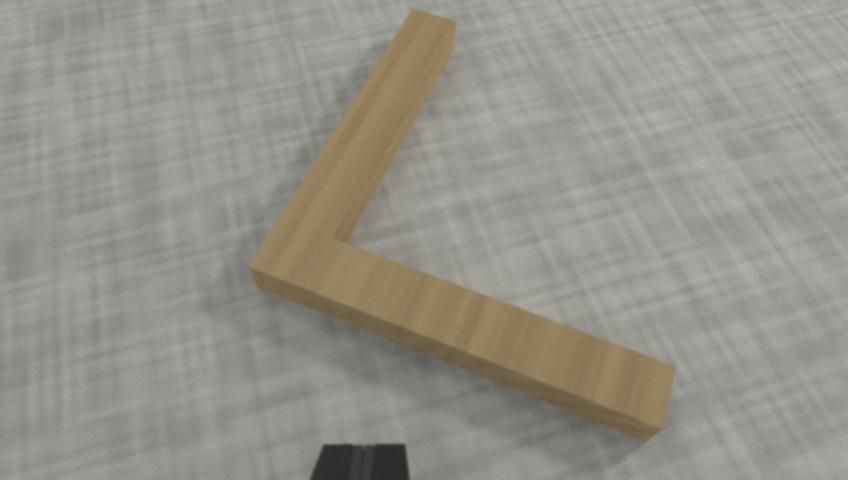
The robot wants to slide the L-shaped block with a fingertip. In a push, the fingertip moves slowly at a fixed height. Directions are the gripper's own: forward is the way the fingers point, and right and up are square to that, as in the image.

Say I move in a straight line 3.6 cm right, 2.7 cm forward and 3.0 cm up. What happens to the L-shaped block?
It slides, and turns counterclockwise by about 15° (seen from above).

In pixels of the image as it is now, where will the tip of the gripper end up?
[503, 312]
